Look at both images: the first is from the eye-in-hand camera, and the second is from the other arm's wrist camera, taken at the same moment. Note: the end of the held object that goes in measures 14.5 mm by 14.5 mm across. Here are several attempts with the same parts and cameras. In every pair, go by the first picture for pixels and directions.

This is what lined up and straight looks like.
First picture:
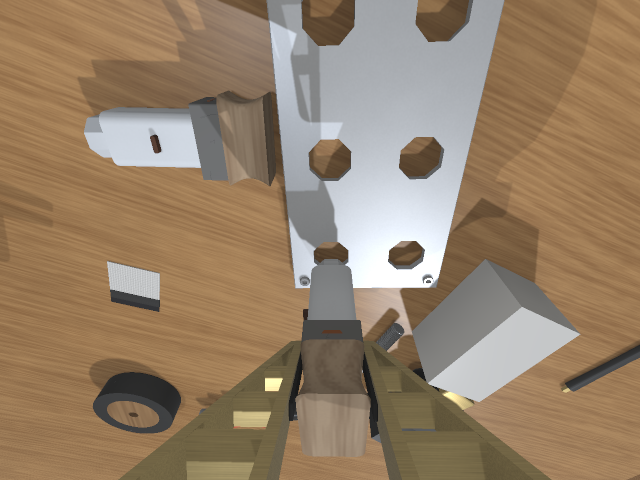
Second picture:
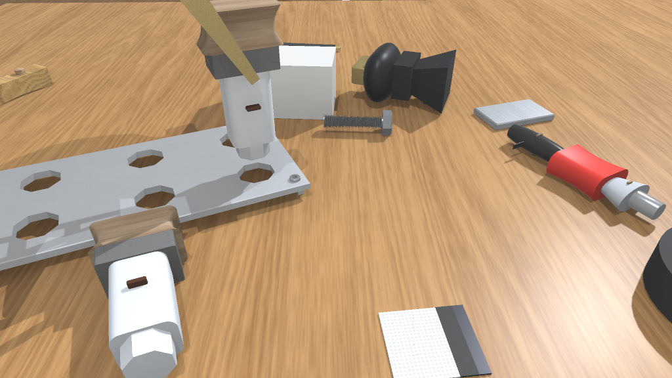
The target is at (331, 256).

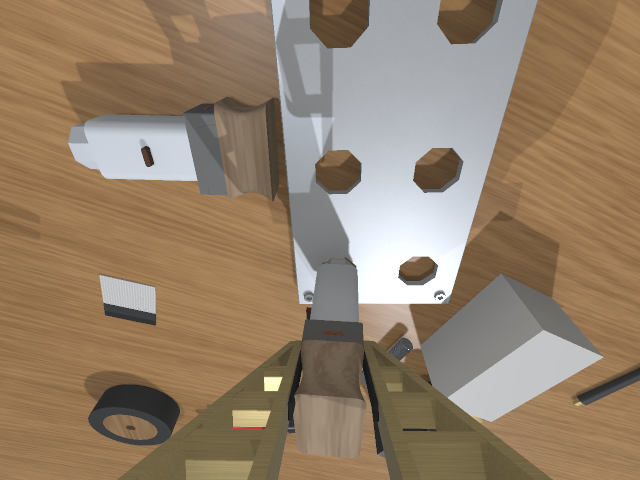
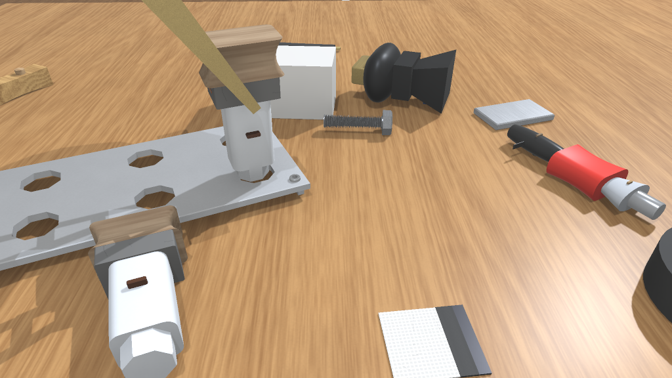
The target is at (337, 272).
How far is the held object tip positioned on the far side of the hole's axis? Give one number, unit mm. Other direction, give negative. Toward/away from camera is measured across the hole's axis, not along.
-1.6
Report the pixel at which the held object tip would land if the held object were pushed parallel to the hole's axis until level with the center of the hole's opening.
(337, 269)

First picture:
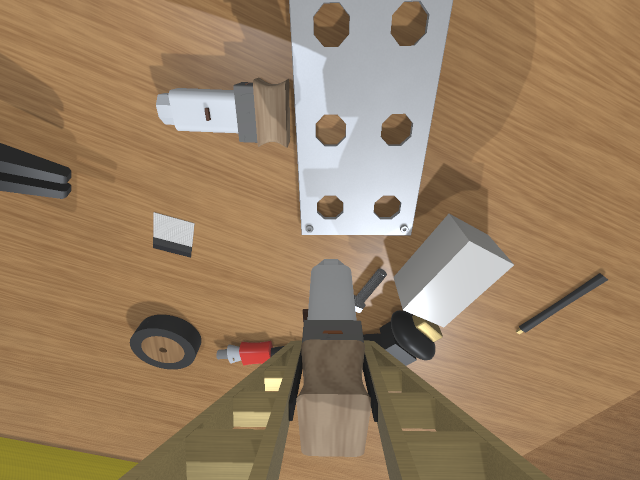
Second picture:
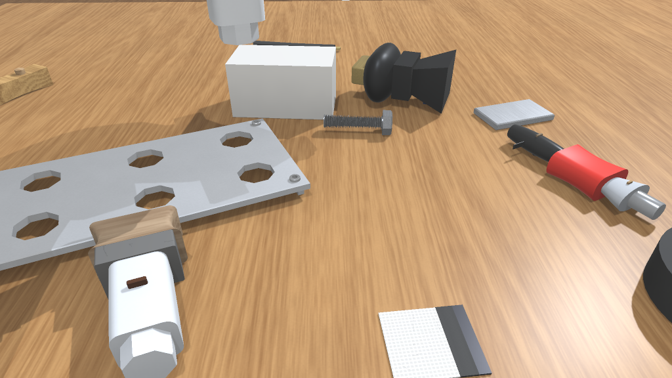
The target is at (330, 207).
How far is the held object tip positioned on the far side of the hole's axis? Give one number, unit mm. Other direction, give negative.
0.0
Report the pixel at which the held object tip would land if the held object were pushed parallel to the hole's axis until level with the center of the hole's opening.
(330, 207)

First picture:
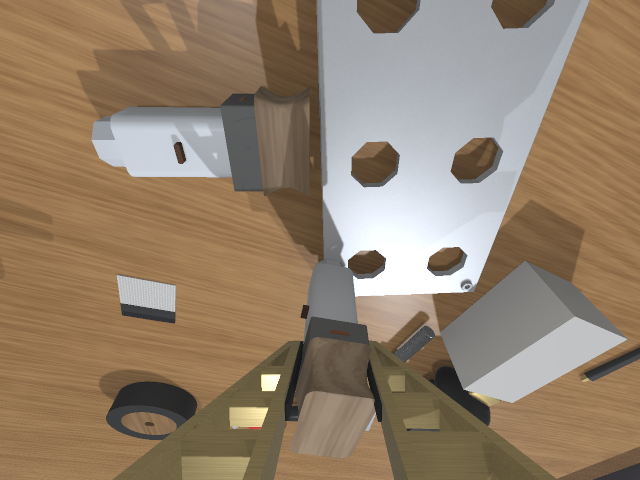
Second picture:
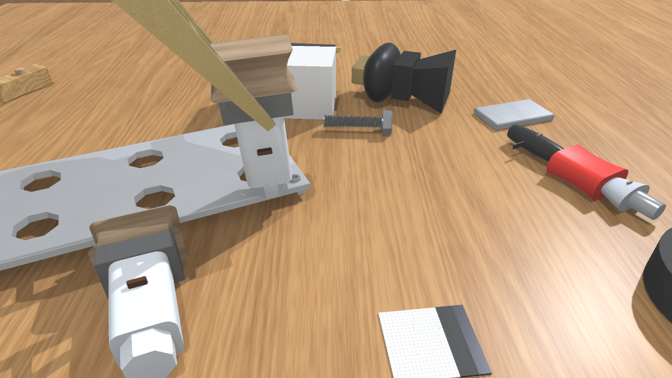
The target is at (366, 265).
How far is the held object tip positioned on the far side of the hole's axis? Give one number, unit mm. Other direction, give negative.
0.1
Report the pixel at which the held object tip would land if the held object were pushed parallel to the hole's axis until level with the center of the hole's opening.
(329, 270)
